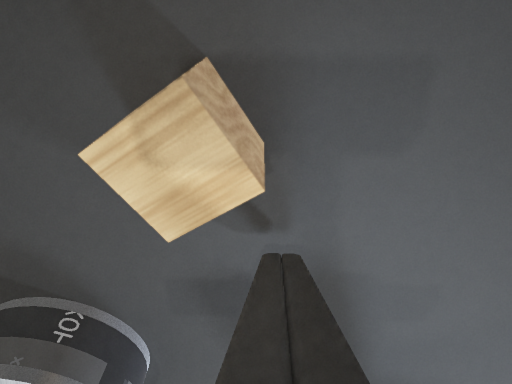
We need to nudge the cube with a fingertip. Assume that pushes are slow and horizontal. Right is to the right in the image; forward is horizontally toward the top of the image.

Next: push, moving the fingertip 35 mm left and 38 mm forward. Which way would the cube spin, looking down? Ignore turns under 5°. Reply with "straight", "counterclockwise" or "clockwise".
clockwise
